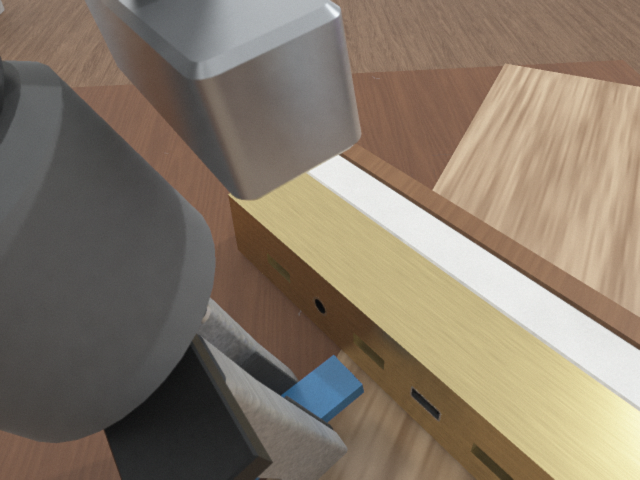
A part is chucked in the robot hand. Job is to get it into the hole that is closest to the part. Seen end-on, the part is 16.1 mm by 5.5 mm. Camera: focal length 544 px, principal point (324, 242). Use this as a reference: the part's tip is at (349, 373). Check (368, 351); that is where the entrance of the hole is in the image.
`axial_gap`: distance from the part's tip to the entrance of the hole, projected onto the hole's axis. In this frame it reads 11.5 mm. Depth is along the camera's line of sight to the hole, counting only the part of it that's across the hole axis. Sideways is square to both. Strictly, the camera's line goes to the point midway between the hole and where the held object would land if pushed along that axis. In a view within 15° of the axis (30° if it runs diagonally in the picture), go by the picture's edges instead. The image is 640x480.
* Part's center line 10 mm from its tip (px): (327, 390)
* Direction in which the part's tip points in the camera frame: [0.78, -0.53, 0.33]
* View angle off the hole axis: 65 deg
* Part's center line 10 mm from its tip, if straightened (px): (327, 388)
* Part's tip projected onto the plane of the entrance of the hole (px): (372, 355)
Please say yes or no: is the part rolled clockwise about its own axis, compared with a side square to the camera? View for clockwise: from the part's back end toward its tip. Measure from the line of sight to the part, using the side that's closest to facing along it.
No
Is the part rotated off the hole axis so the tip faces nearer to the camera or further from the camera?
Nearer
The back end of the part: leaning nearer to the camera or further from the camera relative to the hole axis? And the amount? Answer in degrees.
9 deg further
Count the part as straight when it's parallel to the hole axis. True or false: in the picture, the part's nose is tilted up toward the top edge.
True
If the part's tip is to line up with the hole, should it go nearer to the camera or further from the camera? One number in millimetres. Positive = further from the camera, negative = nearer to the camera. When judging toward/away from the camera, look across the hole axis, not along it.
+1
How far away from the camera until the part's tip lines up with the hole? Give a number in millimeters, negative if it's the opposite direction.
+1
